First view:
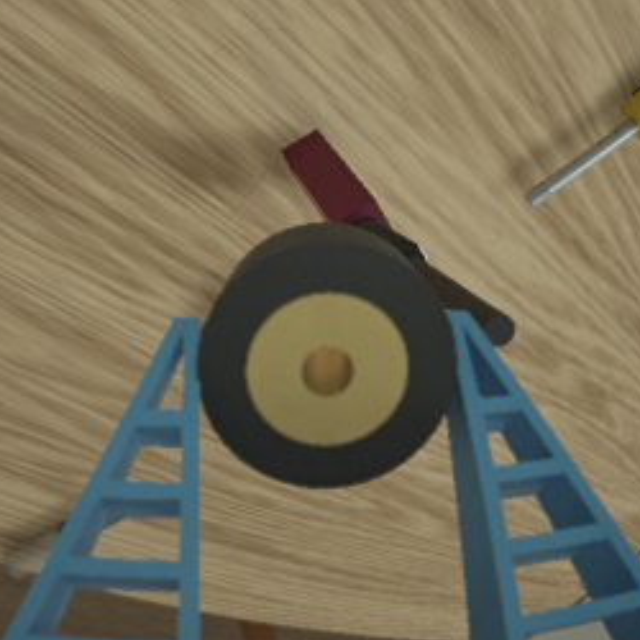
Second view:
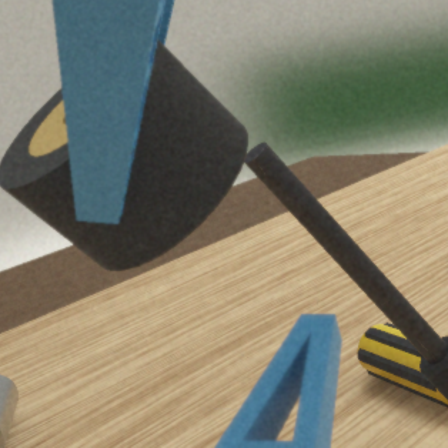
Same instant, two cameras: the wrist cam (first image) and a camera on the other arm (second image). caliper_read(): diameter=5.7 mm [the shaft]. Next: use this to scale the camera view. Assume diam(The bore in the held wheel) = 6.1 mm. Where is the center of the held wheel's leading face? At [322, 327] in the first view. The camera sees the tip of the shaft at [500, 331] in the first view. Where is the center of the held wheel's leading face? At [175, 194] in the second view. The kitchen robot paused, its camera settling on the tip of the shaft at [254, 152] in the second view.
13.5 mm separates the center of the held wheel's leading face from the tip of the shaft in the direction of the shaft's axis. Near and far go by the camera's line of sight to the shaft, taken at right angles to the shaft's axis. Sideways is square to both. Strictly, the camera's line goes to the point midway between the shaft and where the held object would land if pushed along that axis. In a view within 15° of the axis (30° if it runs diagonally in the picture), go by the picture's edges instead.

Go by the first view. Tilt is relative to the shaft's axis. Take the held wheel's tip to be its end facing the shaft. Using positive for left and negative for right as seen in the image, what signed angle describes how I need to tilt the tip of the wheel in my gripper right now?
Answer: 6.2°
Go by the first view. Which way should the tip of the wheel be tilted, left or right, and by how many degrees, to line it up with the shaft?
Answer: Left, 6.2 degrees
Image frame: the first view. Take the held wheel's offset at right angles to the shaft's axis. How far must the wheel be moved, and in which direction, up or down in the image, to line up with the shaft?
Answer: 5 mm down
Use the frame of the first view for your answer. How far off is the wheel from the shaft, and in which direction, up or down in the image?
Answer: 5 mm up
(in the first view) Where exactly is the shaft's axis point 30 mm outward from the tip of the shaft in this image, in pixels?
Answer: [579, 389]
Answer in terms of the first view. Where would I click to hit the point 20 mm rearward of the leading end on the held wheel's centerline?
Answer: [327, 370]
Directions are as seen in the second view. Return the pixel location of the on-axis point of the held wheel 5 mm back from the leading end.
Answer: [153, 175]
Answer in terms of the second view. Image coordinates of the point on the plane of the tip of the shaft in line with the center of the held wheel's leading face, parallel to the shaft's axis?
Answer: [230, 250]
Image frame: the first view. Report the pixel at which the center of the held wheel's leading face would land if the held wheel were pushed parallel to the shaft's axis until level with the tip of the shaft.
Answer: [311, 305]
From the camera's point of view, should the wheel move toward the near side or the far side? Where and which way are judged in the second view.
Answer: Toward the far side.
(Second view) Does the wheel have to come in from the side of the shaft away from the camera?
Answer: No
